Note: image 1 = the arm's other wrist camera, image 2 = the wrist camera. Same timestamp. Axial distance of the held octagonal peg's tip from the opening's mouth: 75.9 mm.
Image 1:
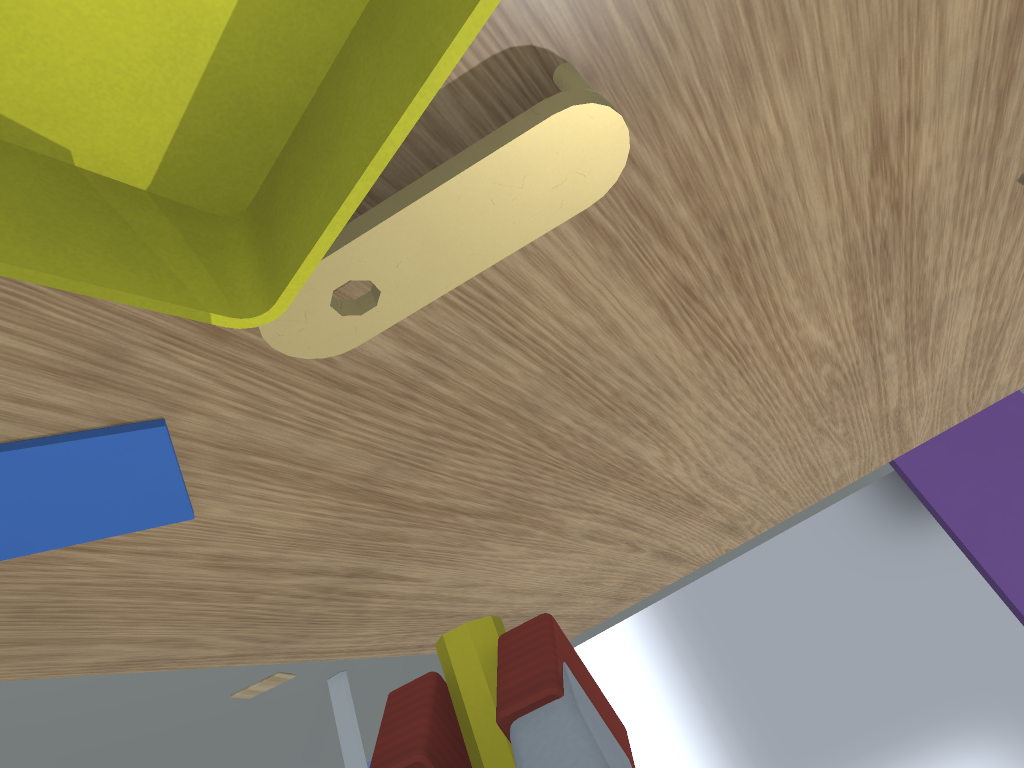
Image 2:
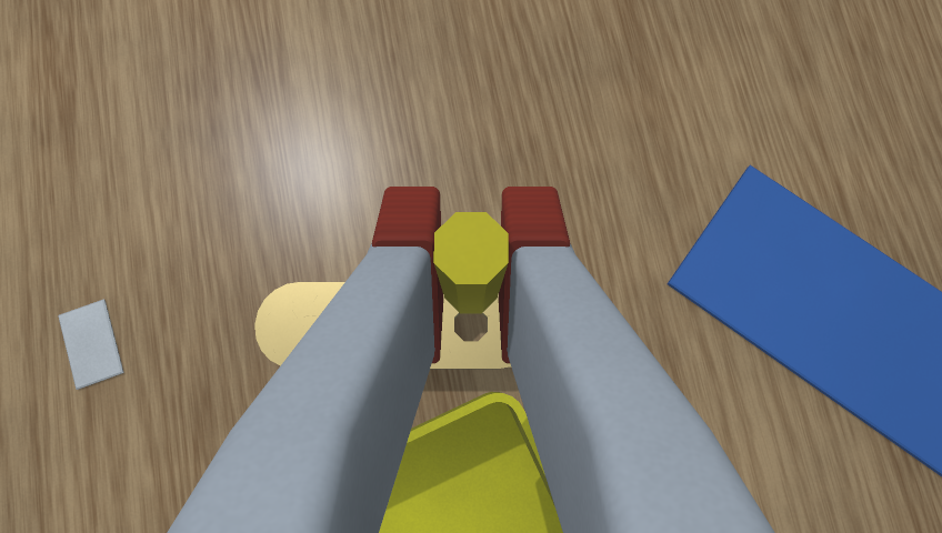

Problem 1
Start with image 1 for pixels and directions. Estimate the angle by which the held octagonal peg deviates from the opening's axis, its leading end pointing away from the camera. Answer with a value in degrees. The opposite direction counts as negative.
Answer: 0
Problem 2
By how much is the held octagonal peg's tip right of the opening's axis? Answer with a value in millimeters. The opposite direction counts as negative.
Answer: 0.0
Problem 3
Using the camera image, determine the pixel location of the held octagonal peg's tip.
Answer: (468, 631)
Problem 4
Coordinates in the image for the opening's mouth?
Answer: (355, 298)
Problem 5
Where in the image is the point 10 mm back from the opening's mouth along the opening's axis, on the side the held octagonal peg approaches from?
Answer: (366, 330)
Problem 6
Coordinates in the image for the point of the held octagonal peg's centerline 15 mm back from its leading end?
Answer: (502, 732)
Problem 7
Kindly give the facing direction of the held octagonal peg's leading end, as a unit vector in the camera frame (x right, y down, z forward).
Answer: [-0.36, -0.76, 0.53]
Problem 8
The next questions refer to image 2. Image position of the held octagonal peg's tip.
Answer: (470, 287)
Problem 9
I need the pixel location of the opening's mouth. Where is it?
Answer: (470, 324)
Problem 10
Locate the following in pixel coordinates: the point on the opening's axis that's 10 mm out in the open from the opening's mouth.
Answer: (470, 321)
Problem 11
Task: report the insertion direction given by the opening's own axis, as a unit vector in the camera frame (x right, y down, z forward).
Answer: [0.00, 0.19, 0.98]
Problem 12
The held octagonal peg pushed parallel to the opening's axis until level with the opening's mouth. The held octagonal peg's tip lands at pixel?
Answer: (470, 324)
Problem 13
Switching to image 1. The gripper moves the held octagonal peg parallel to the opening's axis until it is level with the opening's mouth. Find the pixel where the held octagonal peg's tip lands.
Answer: (355, 298)
